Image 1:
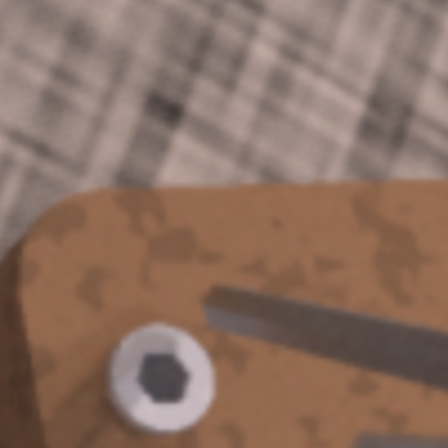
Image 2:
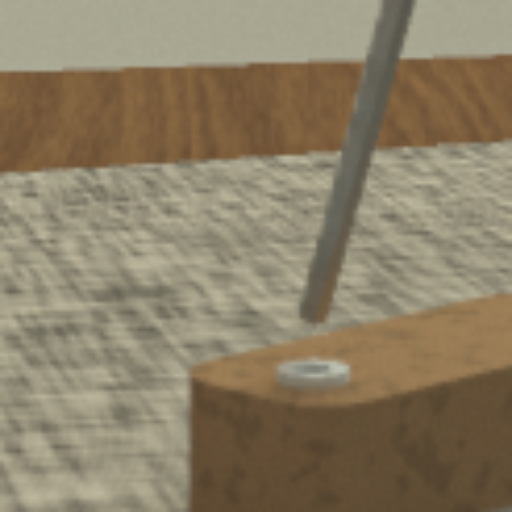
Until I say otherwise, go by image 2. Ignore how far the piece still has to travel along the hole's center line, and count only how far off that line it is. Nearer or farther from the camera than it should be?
farther
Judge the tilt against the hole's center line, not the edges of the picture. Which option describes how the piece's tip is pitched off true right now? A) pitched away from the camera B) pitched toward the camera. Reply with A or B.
A
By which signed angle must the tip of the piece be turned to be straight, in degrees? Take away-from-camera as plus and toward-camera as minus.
-16°
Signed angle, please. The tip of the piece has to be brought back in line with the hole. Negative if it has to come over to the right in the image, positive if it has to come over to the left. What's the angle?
-12°
